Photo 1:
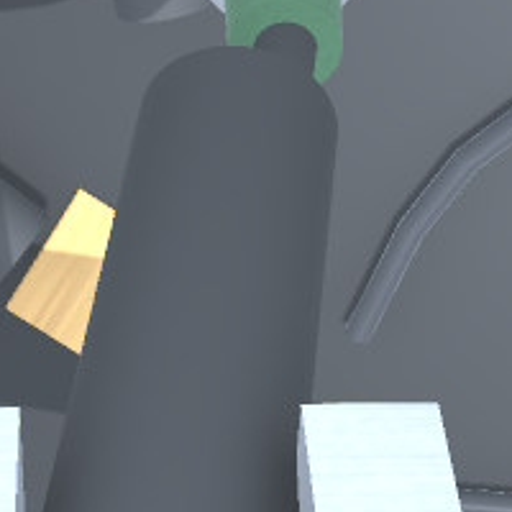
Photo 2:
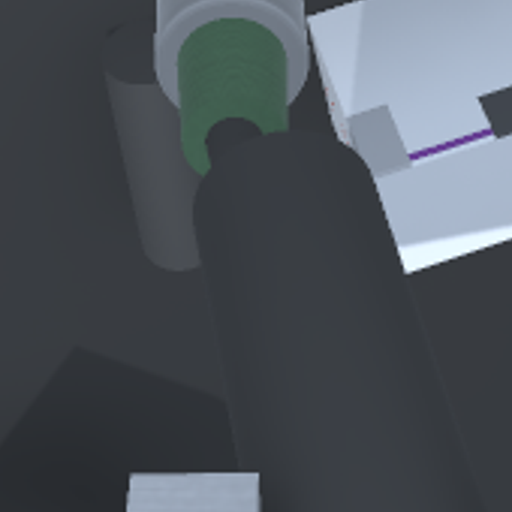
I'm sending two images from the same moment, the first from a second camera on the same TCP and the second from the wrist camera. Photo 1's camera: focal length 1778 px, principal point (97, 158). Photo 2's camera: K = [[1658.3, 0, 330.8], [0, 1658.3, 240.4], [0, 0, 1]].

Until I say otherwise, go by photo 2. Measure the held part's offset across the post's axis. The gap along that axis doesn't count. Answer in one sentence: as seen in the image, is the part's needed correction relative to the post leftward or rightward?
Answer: Its needed correction is leftward.
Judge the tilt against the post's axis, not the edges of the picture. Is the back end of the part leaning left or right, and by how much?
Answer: Right, 7°
